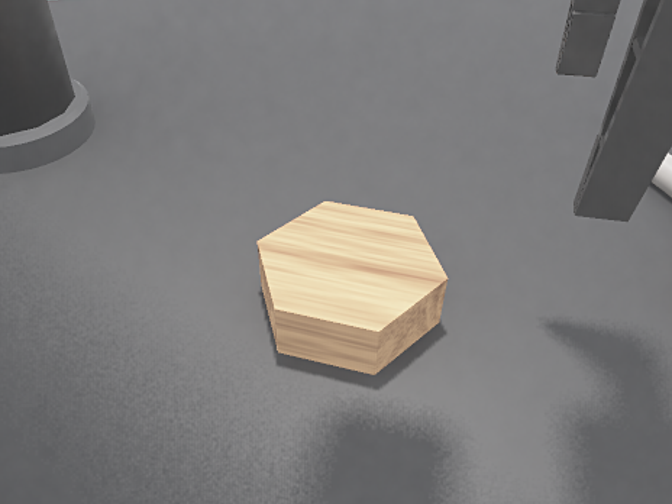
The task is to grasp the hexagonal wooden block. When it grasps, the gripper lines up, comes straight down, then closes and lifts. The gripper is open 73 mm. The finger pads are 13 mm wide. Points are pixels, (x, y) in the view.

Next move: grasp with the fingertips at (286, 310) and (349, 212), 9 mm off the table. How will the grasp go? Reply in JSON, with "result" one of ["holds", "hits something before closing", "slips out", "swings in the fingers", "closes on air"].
{"result": "hits something before closing"}
